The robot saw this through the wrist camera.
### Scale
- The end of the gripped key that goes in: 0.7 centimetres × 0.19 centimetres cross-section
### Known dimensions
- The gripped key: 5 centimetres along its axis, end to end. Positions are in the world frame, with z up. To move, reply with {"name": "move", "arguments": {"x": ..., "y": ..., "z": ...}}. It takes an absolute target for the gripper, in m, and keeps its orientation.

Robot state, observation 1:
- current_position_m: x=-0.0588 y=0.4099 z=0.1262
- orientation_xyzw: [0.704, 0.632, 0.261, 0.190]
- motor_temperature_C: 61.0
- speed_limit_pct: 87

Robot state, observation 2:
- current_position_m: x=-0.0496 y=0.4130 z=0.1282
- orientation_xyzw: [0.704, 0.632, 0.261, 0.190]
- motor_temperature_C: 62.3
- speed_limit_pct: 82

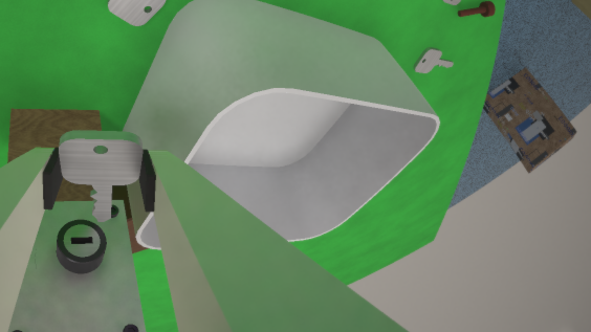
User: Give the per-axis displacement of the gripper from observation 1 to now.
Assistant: x=0.0092 y=0.0031 z=0.0020
